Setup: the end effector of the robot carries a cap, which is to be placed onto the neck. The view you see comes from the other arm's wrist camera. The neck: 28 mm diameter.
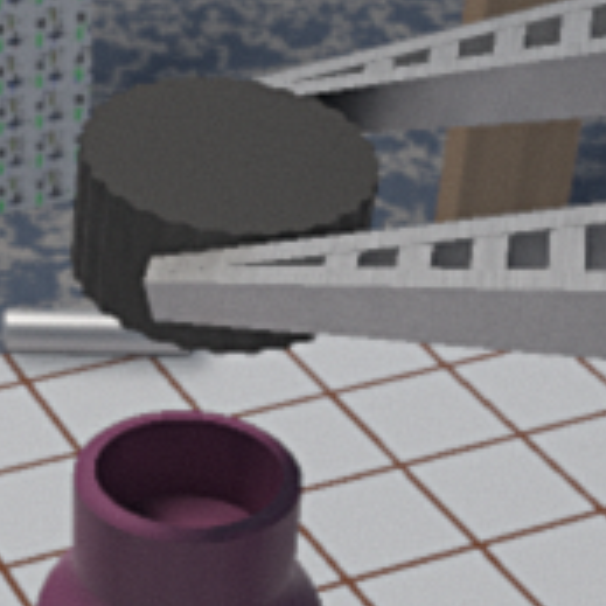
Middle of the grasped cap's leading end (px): (214, 269)
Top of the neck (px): (188, 470)
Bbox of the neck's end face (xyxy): [78, 409, 299, 536]
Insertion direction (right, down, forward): [-0.03, 0.79, 0.61]
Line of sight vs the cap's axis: 57°
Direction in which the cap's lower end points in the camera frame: [-0.08, 0.74, 0.67]
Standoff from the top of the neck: 28.3 mm
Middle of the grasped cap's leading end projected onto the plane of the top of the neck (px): (201, 475)
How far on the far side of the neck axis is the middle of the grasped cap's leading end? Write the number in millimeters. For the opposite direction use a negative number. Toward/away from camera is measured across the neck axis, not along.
-0.9
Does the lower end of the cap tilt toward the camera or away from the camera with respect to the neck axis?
Away
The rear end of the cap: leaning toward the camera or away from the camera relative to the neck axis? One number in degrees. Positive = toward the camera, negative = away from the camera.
4
